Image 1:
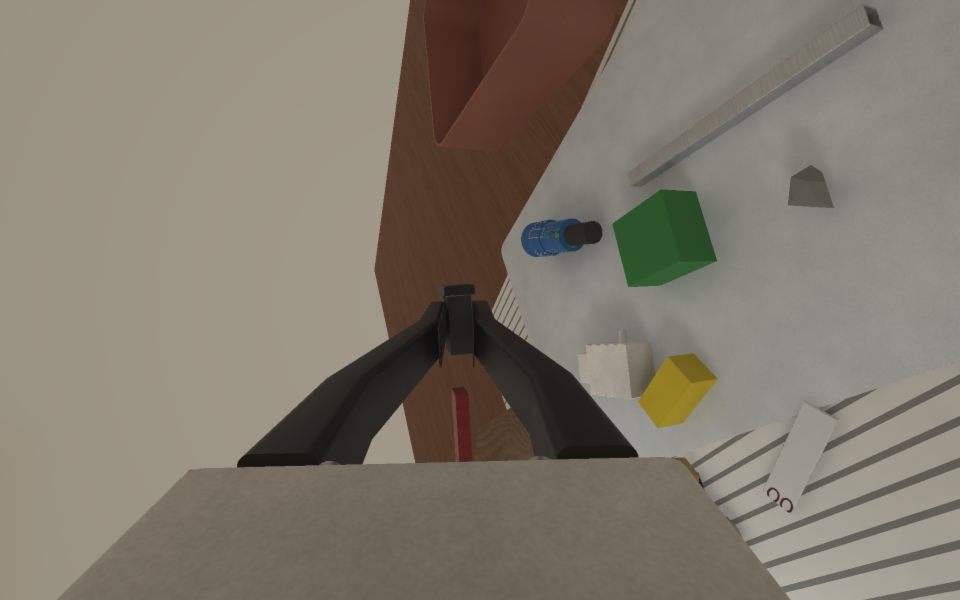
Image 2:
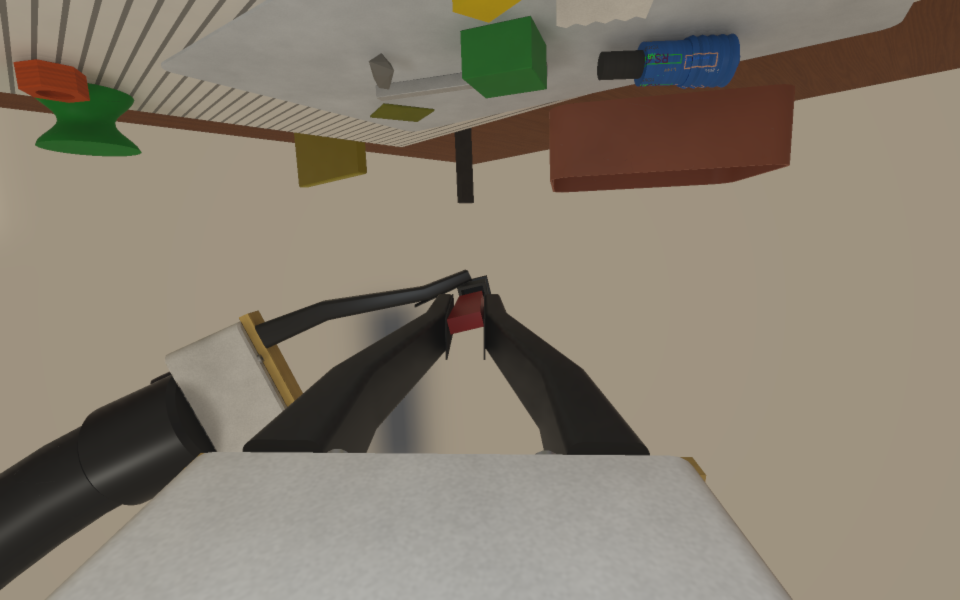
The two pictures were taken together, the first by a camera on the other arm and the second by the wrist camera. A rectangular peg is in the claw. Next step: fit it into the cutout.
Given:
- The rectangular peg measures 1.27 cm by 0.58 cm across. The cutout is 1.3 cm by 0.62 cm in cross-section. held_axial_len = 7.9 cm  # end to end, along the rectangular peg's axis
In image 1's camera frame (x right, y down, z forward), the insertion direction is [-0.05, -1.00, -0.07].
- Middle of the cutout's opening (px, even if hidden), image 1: (459, 351)
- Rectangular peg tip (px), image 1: (459, 390)
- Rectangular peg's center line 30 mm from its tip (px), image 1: (463, 455)
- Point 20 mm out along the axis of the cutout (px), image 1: (462, 395)
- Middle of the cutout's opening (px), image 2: (472, 292)
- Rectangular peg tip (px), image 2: (471, 298)
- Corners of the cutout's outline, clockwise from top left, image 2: (460, 290), (482, 285), (485, 295), (463, 300)
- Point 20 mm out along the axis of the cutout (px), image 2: (471, 296)
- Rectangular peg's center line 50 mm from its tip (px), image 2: (468, 311)
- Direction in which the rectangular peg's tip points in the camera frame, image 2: [0.02, -0.12, 0.99]
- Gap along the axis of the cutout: 17.8 mm
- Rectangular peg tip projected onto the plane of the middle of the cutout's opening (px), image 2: (472, 295)
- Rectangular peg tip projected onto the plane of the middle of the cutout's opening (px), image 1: (457, 351)
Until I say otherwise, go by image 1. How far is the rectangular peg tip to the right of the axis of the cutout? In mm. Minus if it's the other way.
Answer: -1.1
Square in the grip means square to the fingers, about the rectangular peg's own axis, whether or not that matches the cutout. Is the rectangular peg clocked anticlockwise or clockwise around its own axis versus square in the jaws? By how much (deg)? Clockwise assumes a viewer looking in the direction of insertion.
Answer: Anticlockwise, 13.6 degrees
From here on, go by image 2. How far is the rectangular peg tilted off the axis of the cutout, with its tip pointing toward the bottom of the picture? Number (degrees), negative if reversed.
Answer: 0.0
